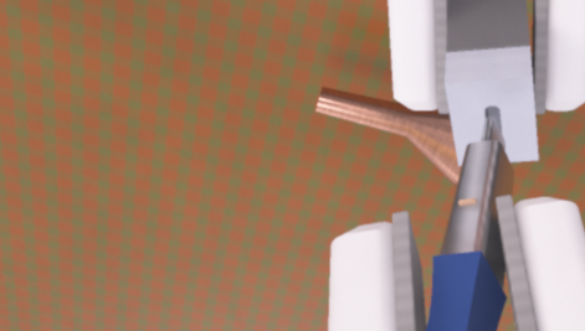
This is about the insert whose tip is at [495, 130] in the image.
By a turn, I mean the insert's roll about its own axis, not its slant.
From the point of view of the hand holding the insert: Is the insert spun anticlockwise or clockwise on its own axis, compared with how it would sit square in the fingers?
Anticlockwise
